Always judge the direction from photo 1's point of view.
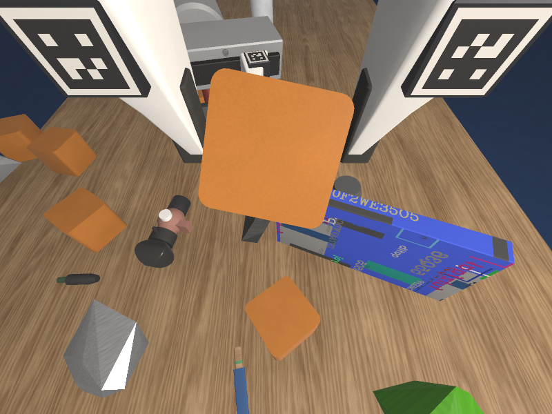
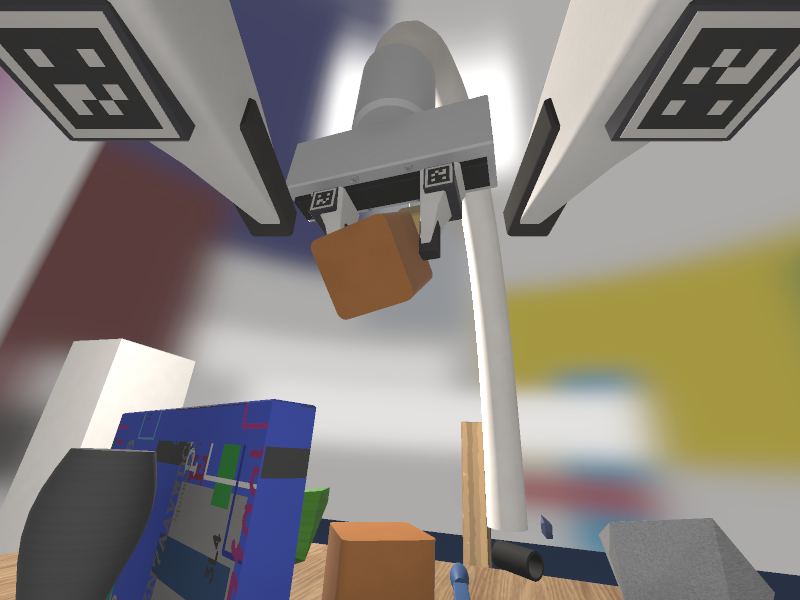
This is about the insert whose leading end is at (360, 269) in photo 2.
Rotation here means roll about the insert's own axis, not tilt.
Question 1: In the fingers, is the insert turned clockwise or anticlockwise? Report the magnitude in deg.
12° clockwise
